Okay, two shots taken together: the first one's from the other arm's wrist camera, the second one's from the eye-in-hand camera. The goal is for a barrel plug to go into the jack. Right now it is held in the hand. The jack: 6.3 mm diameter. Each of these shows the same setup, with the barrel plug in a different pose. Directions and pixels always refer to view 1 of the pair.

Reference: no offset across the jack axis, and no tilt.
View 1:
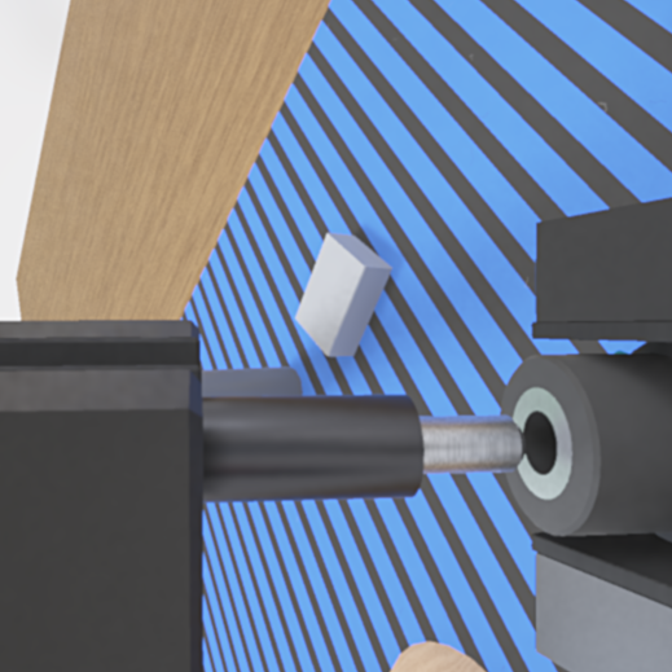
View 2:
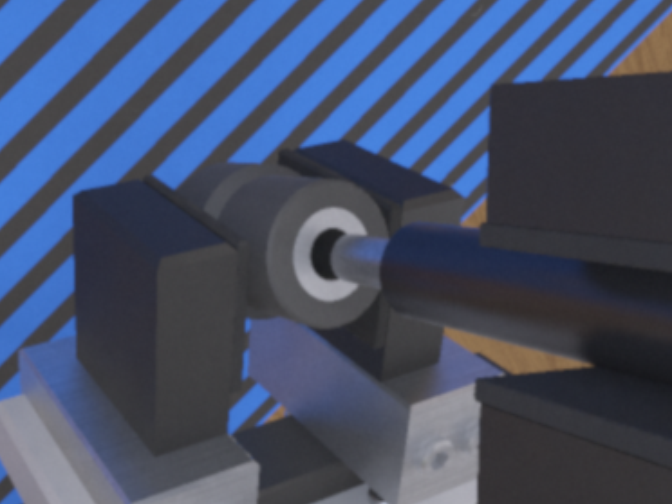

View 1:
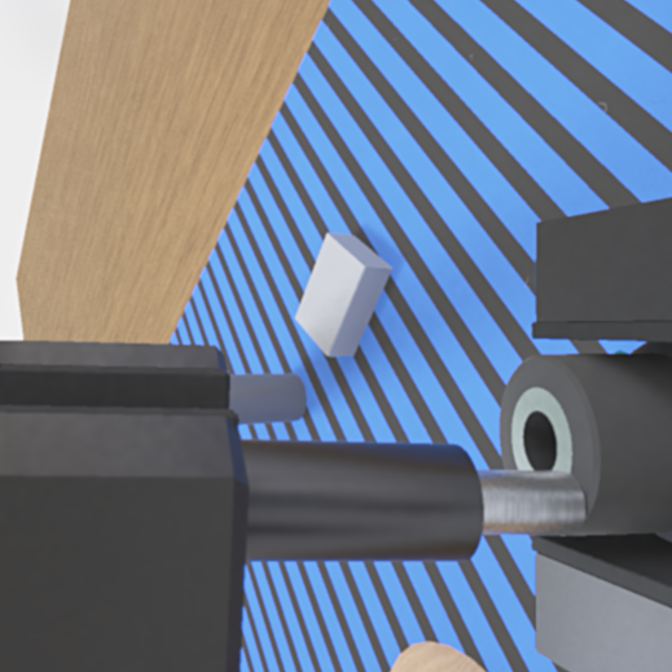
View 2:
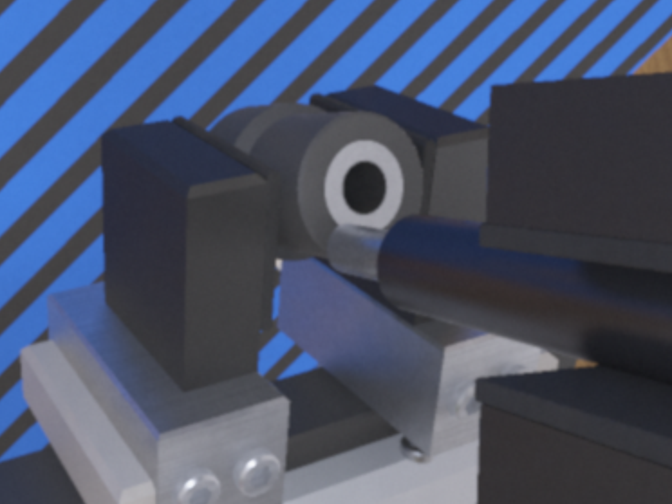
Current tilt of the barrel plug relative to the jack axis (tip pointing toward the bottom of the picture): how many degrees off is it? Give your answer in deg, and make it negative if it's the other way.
+2.1

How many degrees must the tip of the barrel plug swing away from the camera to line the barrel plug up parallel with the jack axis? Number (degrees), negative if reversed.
-2.8

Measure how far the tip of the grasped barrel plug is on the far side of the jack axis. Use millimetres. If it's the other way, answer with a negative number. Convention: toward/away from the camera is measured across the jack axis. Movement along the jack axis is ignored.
-4.8
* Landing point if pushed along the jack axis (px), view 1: (576,502)

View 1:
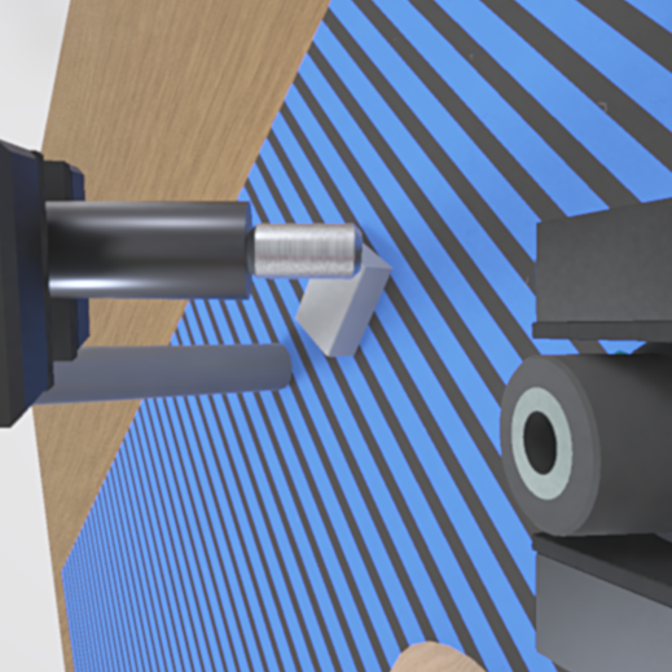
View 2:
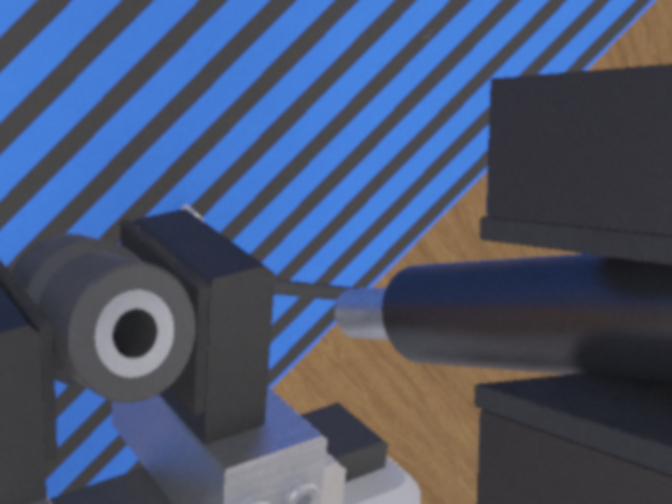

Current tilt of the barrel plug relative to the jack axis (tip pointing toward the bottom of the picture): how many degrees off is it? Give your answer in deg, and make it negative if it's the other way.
+1.5

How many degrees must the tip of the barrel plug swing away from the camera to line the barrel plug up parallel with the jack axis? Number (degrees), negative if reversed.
+10.1

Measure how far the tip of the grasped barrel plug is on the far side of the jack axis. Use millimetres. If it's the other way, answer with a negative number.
+0.7
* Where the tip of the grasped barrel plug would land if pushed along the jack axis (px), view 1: (531,252)

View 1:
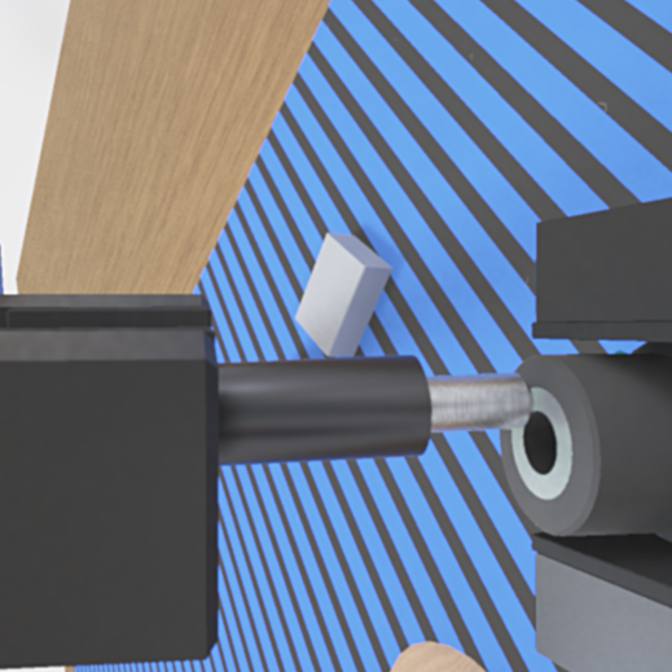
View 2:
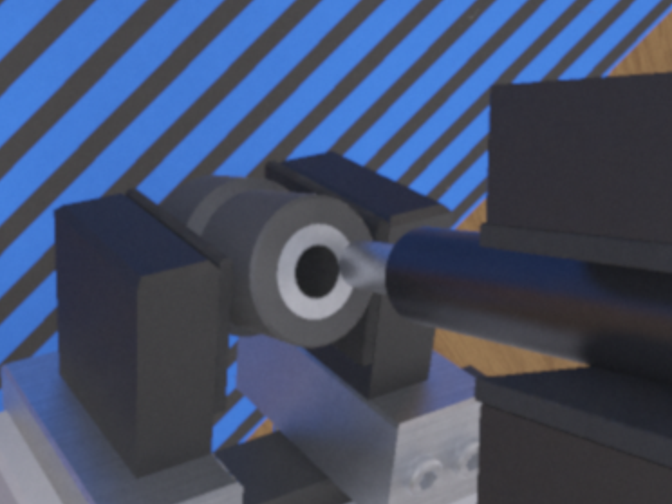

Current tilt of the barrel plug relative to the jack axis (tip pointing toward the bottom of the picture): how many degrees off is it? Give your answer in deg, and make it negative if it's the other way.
-1.7

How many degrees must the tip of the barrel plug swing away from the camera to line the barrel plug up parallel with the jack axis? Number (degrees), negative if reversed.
+1.9
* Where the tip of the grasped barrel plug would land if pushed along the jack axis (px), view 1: (538,399)

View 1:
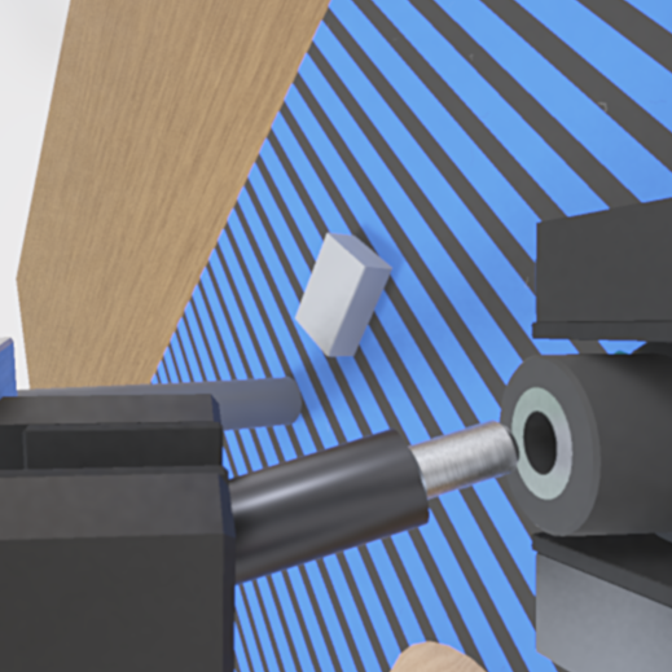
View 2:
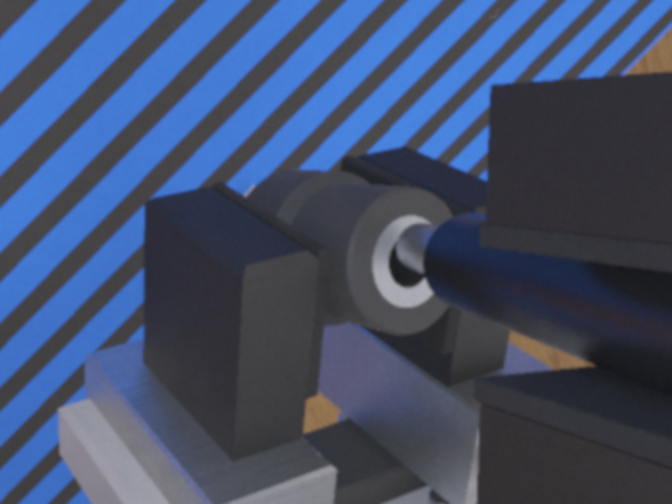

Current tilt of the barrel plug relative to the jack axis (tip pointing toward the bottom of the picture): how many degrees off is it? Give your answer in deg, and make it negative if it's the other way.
-15.8

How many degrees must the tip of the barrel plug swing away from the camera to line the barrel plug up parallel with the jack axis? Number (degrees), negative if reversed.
+4.0

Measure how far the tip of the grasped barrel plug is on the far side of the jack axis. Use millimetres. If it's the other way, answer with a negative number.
+2.3
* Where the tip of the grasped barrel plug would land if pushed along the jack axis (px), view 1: (527,443)

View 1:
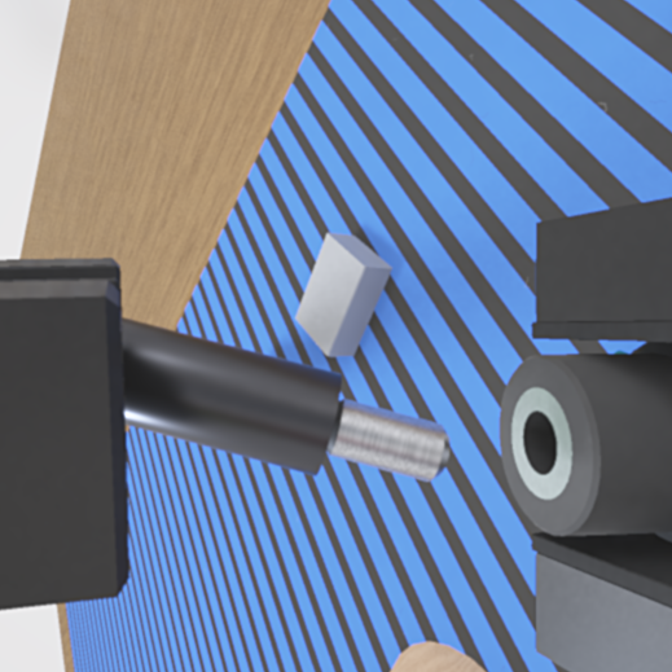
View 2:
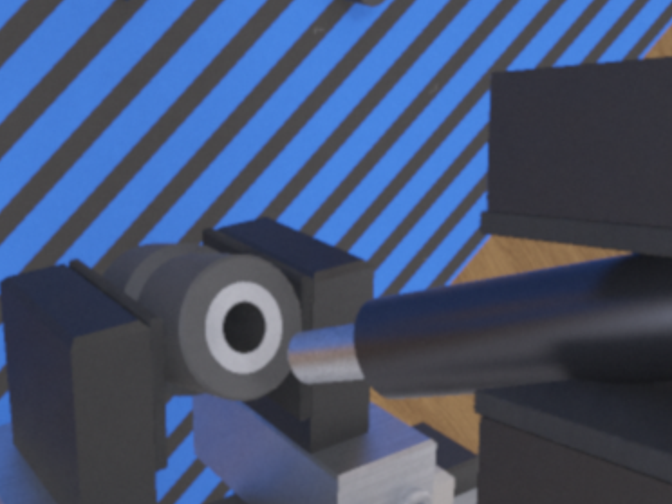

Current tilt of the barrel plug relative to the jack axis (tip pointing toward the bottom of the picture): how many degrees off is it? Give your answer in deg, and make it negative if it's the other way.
+16.0

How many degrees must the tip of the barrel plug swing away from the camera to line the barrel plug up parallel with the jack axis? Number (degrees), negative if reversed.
+5.2

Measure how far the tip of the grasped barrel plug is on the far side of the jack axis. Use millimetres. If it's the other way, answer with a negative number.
-2.2
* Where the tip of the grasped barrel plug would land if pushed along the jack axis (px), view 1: (553,452)
